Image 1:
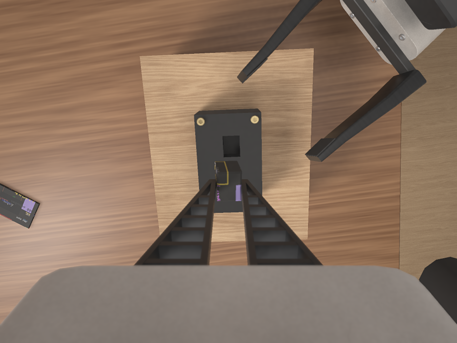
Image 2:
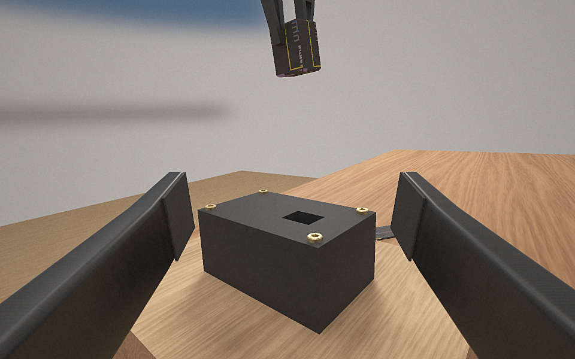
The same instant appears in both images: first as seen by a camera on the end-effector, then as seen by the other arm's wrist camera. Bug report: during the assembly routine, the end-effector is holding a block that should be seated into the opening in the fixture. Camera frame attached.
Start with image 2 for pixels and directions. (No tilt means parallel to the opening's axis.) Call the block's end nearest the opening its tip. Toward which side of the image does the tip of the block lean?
Right
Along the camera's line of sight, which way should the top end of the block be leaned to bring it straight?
Away from the camera
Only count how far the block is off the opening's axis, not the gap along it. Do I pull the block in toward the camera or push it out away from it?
Pull it in toward the camera, 4.0 mm.
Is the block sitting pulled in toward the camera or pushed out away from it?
Pushed out away from the camera, 4.0 mm.
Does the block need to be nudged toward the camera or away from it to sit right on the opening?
Toward it
